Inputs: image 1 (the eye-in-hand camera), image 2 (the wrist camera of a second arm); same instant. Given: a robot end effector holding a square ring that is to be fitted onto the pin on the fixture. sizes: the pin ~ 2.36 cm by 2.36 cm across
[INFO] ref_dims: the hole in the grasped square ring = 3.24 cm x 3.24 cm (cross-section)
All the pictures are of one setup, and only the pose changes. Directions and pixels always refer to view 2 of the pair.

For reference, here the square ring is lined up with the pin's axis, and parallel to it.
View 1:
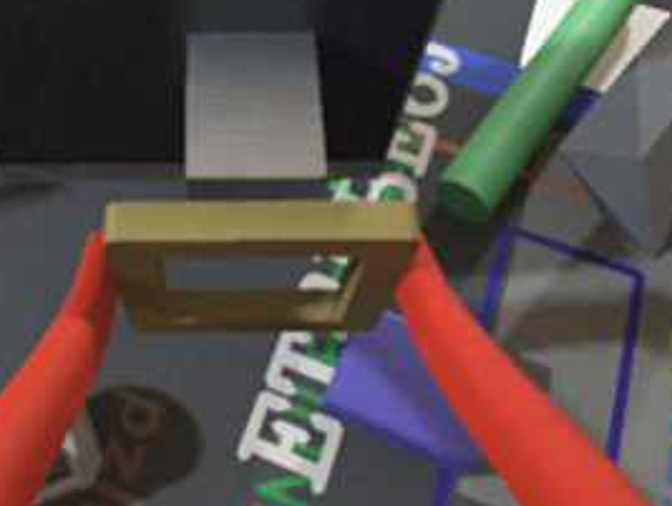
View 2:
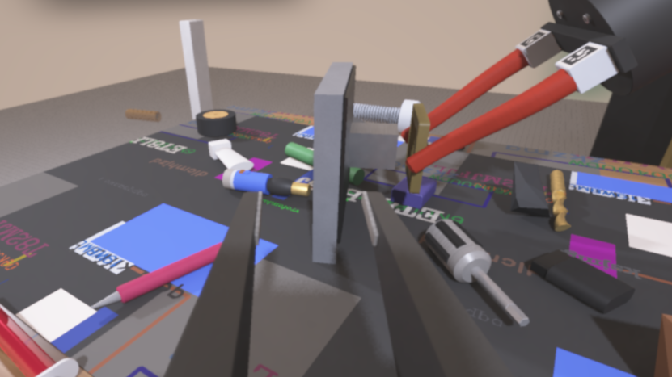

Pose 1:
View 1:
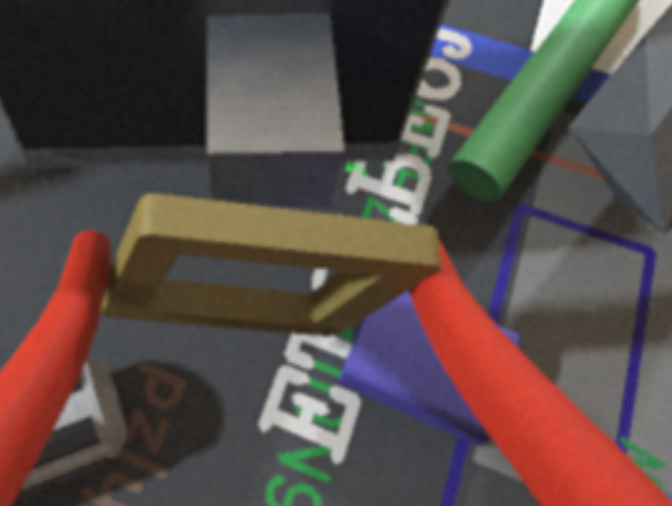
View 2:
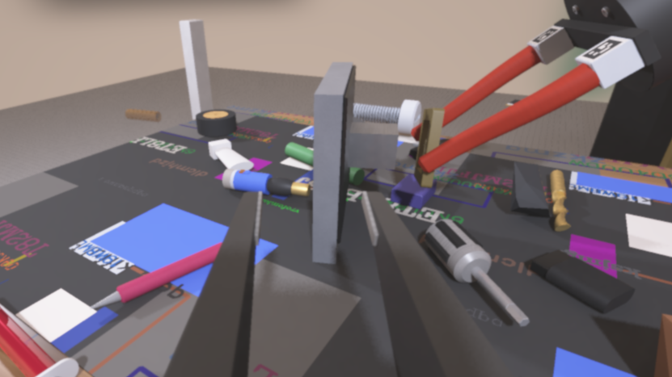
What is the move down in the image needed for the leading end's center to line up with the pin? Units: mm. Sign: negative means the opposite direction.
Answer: 1
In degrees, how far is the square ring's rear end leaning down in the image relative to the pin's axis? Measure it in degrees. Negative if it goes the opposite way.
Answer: 3
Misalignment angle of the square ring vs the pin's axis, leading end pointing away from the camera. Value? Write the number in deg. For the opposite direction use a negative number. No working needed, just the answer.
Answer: 1
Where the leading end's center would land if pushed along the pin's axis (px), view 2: x=396, y=144

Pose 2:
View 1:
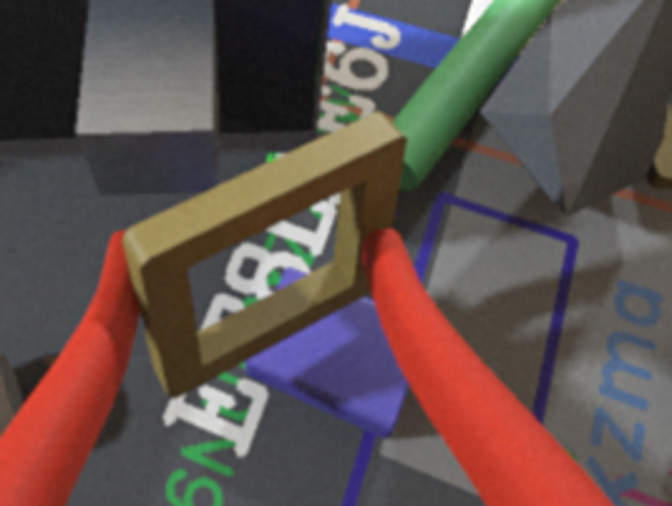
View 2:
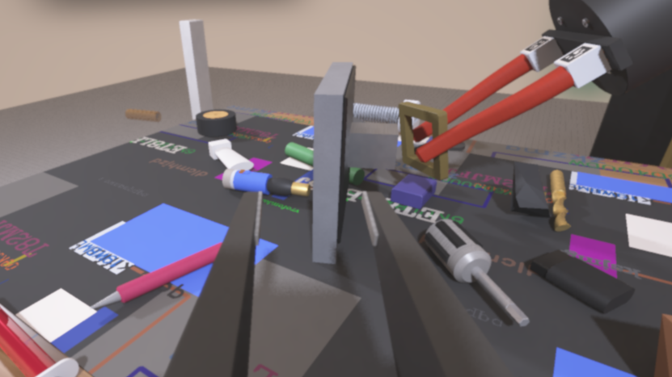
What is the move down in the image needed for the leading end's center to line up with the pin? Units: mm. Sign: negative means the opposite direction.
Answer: 4
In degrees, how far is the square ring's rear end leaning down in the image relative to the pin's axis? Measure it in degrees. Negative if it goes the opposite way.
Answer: -18
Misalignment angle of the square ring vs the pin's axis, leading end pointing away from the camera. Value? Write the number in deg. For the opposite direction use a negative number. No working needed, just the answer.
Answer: -25
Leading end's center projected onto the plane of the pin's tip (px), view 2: x=394, y=140
